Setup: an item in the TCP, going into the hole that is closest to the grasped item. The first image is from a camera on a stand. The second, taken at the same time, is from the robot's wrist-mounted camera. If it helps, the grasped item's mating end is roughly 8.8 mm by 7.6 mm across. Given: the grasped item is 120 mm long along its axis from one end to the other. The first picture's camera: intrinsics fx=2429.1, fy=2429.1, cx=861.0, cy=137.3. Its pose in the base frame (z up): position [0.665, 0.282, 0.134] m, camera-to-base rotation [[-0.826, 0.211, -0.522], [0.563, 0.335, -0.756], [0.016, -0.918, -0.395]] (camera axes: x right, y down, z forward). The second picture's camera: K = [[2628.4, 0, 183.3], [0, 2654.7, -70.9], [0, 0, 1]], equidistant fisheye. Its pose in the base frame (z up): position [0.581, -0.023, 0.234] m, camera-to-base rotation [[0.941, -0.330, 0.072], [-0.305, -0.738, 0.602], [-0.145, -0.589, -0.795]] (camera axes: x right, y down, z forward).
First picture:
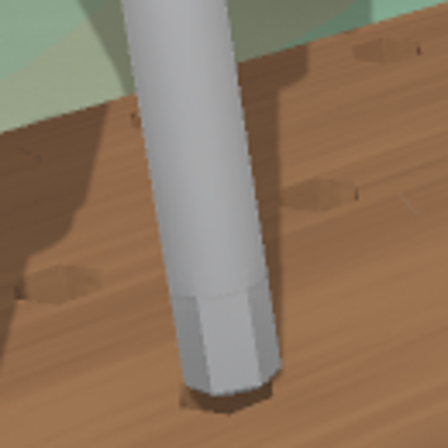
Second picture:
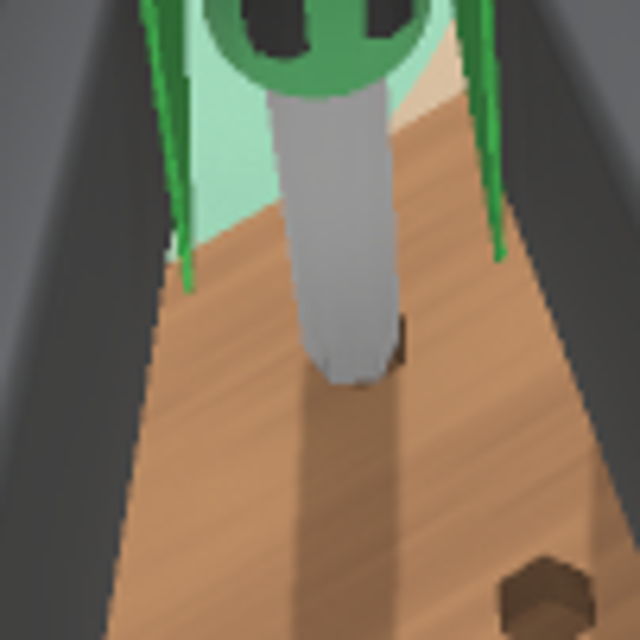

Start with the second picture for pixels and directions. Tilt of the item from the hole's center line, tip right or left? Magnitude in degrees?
left, 2°
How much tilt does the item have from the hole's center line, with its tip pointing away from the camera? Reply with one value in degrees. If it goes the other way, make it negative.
8
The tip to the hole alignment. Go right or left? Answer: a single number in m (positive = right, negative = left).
0.0008
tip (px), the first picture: (233, 380)
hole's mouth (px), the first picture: (226, 390)
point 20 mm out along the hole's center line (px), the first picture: (206, 194)
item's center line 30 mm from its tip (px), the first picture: (184, 69)
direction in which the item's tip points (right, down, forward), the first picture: [0.07, 0.95, 0.29]
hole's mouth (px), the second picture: (360, 343)
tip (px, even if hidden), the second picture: (351, 344)
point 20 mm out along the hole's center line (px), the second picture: (339, 233)
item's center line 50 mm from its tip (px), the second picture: (328, 109)
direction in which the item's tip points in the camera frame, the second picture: [0.09, 0.48, 0.87]
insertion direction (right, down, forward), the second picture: [0.15, 0.59, 0.80]
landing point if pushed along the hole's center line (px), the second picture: (352, 347)
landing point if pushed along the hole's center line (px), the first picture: (234, 387)
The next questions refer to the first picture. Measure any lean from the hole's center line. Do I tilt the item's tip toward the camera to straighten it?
No.
